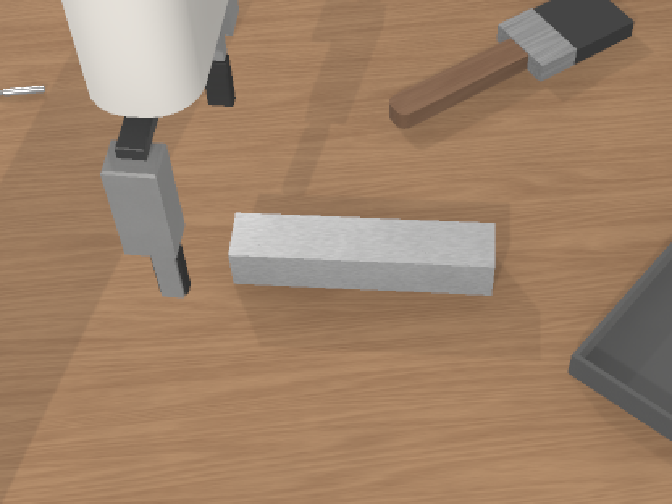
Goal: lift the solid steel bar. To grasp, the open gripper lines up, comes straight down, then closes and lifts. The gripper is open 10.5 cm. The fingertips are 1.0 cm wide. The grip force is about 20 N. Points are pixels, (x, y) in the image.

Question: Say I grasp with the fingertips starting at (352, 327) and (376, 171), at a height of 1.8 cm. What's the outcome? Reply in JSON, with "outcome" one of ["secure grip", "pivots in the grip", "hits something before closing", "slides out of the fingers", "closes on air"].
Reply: {"outcome": "secure grip"}
